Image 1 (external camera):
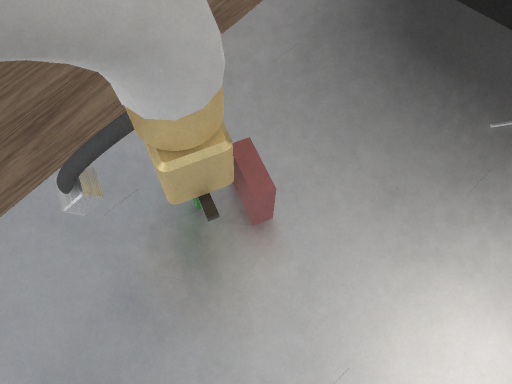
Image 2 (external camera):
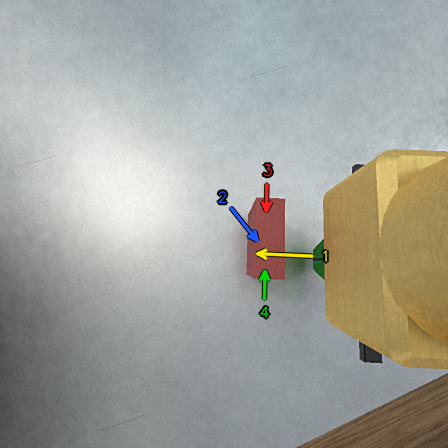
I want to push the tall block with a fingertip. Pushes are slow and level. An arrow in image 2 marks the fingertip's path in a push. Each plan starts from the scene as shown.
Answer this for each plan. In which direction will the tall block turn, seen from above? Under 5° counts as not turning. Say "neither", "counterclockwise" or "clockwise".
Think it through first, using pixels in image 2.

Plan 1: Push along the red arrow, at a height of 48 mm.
Center of mass: [263, 241]
Path: [266, 184] to [266, 210]
The line of the push goes through the center of mass.
That leaves almost no lever to turn it.
Answer: neither

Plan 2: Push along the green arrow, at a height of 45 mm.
Center of mass: [263, 241]
Path: [264, 298] to [264, 271]
The line of the push goes through the center of mass.
That leaves almost no lever to turn it.
Answer: neither
